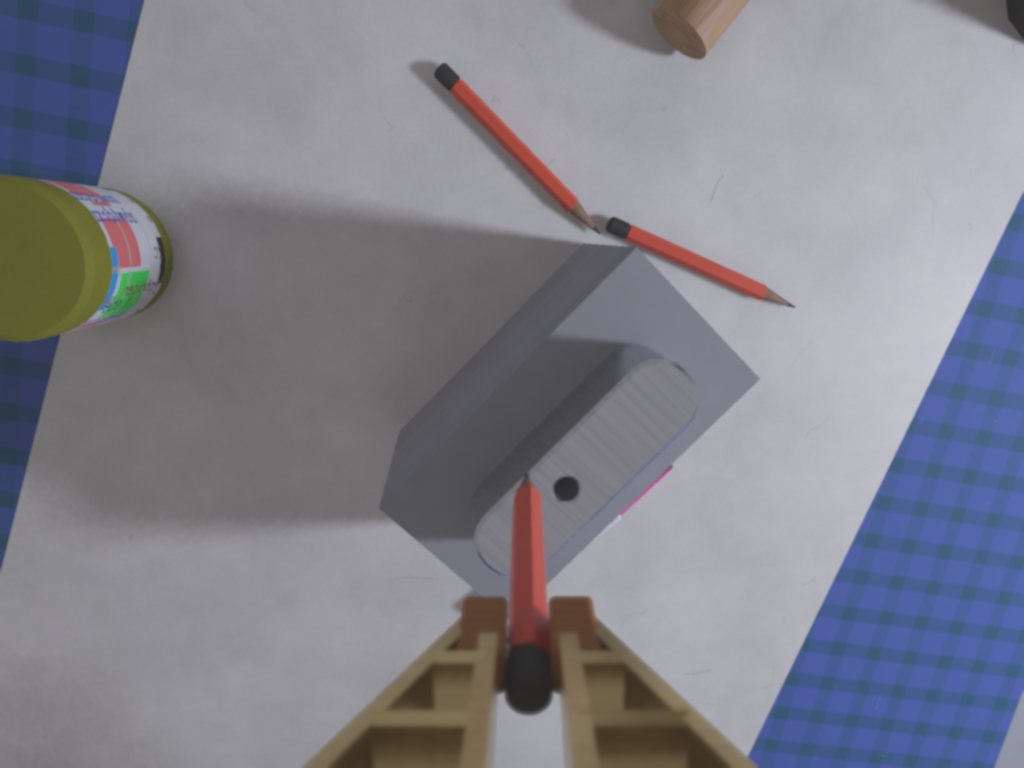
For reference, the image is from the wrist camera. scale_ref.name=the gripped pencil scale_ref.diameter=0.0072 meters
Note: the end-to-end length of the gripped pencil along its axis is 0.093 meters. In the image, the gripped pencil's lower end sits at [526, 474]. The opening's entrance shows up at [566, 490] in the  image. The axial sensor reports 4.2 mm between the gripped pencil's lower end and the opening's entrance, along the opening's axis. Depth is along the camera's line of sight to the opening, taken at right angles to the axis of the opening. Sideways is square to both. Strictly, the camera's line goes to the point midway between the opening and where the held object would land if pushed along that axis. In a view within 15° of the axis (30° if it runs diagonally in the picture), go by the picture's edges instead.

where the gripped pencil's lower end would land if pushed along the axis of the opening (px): [525, 469]
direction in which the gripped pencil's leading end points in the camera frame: [0.02, -0.22, 0.97]
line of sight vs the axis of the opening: 23°
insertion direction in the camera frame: [-0.08, -0.21, 0.97]

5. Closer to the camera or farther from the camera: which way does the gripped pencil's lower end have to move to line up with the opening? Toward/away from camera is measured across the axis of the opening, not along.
farther

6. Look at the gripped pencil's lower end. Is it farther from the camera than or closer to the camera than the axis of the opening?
closer

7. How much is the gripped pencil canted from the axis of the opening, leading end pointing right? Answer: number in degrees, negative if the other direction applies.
6

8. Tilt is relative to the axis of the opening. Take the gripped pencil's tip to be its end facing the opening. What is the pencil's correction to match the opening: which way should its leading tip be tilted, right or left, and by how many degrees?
Left, 6 degrees
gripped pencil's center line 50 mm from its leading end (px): [527, 558]
